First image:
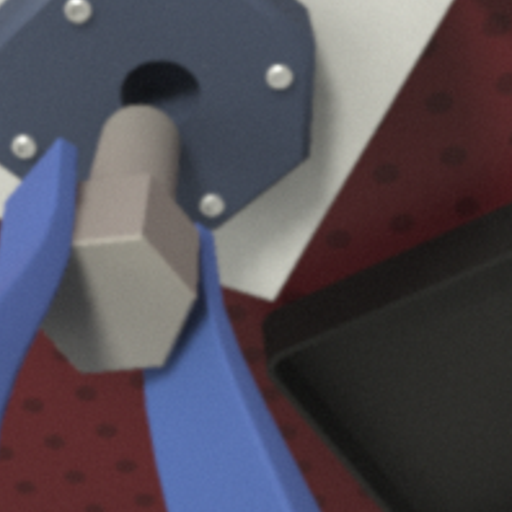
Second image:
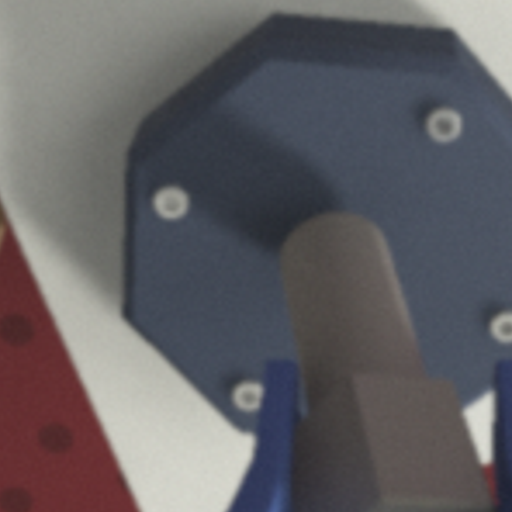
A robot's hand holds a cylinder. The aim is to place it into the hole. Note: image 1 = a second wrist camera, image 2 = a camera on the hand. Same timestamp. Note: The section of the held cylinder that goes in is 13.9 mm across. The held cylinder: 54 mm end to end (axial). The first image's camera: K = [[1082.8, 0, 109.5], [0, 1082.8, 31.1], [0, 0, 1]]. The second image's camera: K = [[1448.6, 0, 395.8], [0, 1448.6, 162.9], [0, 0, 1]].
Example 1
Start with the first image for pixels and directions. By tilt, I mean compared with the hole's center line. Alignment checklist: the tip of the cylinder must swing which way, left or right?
left
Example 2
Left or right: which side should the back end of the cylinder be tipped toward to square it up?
Right
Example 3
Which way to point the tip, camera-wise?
Toward the camera.
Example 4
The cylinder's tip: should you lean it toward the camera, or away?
toward
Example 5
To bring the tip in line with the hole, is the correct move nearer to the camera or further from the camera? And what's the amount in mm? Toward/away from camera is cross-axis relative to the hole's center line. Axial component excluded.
Nearer, 6.7 mm
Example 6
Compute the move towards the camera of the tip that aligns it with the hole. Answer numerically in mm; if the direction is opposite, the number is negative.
6.7
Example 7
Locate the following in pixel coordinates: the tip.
(140, 142)
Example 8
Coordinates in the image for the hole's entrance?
(160, 94)
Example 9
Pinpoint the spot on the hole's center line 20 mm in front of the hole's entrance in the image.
(159, 163)
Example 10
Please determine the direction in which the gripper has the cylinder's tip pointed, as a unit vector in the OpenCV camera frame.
[0.10, -0.29, 0.95]
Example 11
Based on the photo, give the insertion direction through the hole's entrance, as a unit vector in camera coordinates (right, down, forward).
[0.04, -0.50, 0.86]
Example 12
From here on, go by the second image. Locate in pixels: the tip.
(333, 257)
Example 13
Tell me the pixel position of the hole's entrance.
(346, 289)
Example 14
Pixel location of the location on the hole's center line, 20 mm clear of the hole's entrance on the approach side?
(341, 367)
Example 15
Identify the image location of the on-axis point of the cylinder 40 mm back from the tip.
(388, 475)
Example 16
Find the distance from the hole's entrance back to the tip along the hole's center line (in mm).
5.2 mm
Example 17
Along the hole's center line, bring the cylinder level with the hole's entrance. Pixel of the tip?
(335, 240)
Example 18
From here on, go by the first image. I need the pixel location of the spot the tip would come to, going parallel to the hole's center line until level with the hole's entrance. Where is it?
(140, 125)
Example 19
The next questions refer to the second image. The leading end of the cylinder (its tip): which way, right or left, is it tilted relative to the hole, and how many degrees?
Left, 11°
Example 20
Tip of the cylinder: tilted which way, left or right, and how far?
11° to the left
